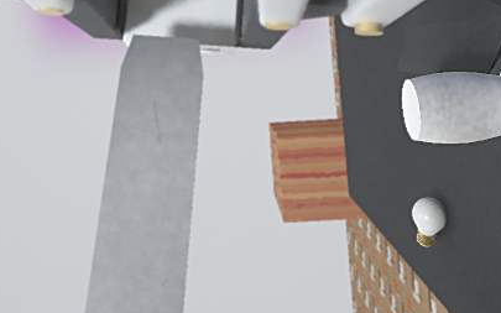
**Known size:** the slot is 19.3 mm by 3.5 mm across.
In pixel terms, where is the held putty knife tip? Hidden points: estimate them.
(166, 37)

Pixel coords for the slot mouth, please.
(180, 47)

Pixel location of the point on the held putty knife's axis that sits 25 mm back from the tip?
(153, 150)

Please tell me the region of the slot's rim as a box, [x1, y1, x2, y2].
[140, 43, 220, 51]

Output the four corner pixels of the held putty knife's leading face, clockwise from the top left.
(133, 34), (199, 39), (199, 40), (133, 36)

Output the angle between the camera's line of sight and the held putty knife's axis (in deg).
69

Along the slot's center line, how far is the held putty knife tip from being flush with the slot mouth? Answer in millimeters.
0.3 mm

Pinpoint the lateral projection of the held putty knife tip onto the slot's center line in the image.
(180, 49)

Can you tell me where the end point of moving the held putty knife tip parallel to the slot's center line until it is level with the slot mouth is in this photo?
(166, 36)

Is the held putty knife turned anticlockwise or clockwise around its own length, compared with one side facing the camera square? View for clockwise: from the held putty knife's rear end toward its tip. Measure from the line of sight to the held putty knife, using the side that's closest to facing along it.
Anticlockwise

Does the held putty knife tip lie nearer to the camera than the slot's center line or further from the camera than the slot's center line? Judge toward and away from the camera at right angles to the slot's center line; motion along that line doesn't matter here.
Nearer

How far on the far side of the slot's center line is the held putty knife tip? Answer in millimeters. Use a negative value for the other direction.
-13.1

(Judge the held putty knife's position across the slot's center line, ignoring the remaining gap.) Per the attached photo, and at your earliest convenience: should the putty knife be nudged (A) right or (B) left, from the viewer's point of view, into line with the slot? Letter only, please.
A

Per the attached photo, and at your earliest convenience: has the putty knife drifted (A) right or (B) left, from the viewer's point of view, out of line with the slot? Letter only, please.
B

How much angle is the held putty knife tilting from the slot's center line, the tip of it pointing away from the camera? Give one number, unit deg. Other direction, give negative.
10

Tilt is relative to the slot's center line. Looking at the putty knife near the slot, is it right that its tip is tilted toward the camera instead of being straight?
No

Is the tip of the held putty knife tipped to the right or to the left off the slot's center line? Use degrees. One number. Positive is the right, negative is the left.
1
